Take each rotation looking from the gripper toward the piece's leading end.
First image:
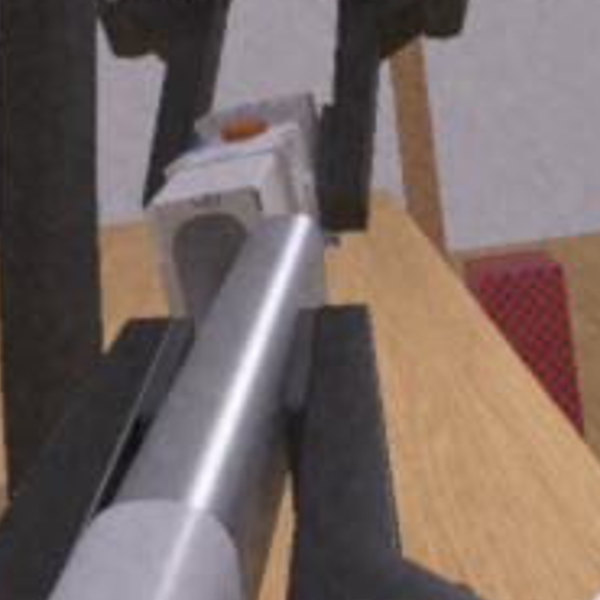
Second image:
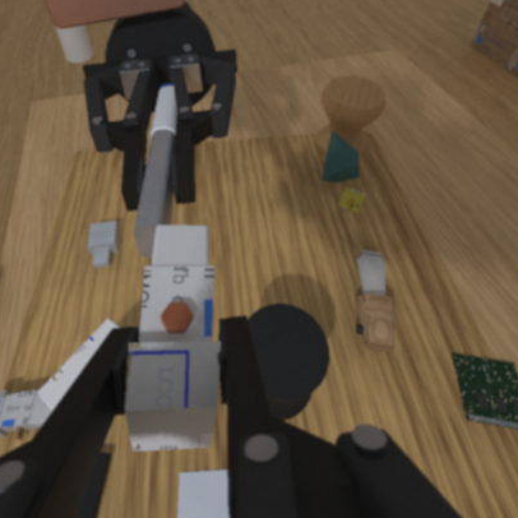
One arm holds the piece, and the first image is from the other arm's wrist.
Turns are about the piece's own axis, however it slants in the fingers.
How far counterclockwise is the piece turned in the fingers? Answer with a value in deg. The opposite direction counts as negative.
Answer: -8

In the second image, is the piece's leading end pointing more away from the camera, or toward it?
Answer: away

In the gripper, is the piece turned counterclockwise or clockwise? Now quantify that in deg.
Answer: 8° clockwise
